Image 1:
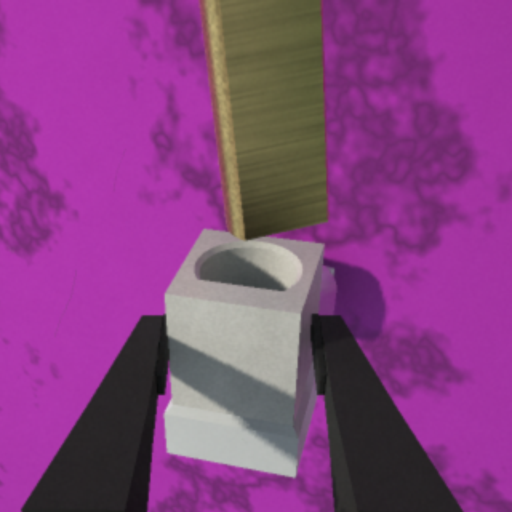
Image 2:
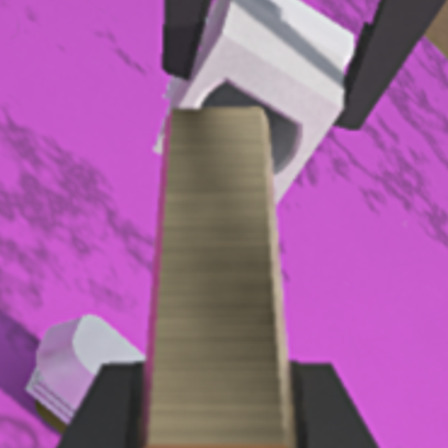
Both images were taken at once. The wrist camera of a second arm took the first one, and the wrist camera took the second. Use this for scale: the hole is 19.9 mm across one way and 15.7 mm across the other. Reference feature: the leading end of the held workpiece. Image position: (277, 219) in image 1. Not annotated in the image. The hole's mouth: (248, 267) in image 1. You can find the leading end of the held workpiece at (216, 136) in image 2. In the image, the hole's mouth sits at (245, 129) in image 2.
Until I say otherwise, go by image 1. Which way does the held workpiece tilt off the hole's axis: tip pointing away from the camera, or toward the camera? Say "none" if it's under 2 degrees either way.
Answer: none

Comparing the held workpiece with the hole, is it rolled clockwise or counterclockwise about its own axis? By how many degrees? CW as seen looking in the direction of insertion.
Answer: 31 degrees counterclockwise

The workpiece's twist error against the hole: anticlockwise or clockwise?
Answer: The twist error is anticlockwise.

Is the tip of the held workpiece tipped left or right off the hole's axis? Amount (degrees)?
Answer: 6 degrees right

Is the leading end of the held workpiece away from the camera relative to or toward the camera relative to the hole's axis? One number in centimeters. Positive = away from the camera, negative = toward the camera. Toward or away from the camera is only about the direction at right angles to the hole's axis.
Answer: -0.16

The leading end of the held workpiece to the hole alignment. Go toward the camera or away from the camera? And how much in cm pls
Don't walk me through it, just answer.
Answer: 0.16 cm away
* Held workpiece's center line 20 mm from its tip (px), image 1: (269, 114)
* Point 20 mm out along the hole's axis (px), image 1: (249, 174)
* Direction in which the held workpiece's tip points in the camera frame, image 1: [0.11, 0.78, 0.61]
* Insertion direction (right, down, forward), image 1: [0.01, 0.77, 0.64]
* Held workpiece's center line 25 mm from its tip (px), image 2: (216, 202)
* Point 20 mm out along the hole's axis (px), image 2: (237, 172)
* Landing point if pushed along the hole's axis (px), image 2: (222, 112)
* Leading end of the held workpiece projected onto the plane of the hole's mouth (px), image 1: (275, 272)
